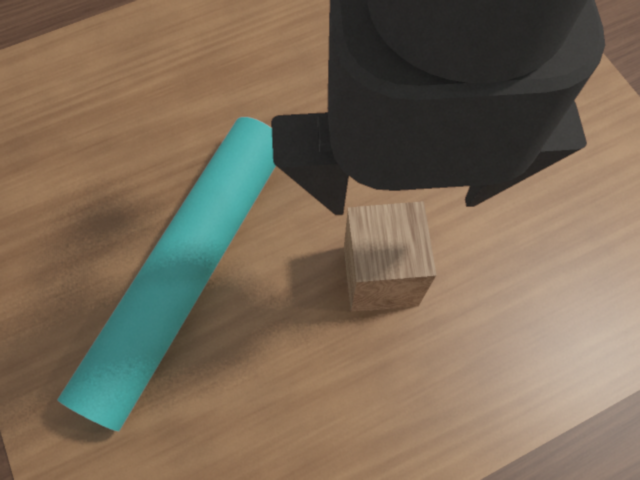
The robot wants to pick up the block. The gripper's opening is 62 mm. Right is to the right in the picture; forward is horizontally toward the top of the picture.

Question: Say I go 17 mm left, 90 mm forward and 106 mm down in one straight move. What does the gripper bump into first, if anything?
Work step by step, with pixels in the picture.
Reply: Path of the gripper's tip: (404, 206) to (354, 157)
Height above the table: 112 mm to 6 mm
Nothing is in the way.
Answer: Nothing
